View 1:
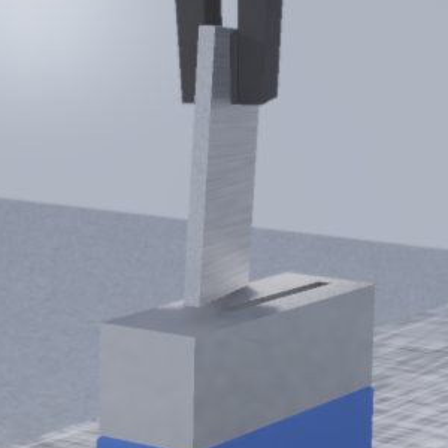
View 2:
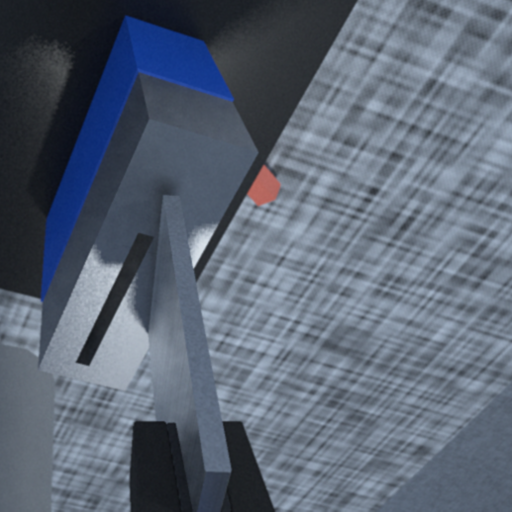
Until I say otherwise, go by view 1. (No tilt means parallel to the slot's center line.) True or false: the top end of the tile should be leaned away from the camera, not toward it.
False

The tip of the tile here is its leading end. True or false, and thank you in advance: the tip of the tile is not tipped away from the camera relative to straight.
True

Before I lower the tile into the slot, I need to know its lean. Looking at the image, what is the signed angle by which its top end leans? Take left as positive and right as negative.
-2°

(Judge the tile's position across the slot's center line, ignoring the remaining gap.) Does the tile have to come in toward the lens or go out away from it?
out

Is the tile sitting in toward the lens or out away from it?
in

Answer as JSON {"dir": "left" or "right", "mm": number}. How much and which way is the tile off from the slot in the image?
{"dir": "left", "mm": 15.5}
